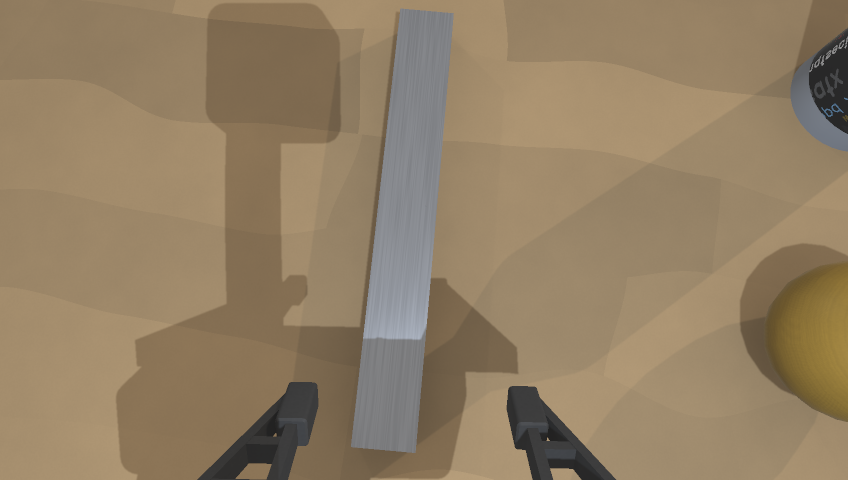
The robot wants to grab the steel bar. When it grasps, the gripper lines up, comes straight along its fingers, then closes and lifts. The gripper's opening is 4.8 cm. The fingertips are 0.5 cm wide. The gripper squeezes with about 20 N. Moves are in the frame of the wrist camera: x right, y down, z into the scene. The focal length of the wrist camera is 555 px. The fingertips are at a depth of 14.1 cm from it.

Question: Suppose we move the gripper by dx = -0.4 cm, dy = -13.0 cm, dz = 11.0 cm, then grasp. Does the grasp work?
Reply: No
